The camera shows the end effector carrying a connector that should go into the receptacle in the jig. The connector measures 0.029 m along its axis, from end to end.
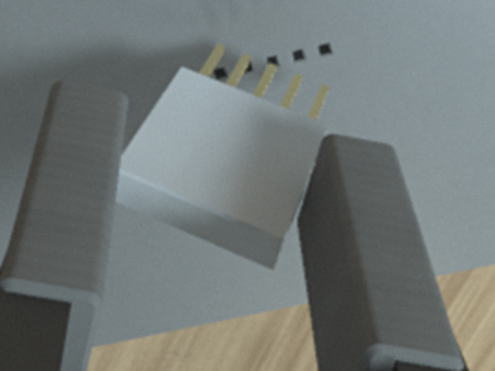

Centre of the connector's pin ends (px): [272, 67]
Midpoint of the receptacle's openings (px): [271, 62]
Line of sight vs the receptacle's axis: 30 degrees
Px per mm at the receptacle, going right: 7.7
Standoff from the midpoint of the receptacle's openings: 3.6 mm
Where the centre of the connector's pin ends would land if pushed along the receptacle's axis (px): [270, 53]
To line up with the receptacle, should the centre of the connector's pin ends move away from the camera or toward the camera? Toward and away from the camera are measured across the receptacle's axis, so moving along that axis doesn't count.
Away
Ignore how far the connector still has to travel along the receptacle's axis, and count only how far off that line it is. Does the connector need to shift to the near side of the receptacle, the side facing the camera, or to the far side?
far
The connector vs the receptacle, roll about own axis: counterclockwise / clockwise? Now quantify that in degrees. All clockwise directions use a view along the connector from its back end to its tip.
27 degrees clockwise
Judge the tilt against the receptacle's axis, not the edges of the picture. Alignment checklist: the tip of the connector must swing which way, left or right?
left
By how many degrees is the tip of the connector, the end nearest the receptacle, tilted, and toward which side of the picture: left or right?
20° to the right
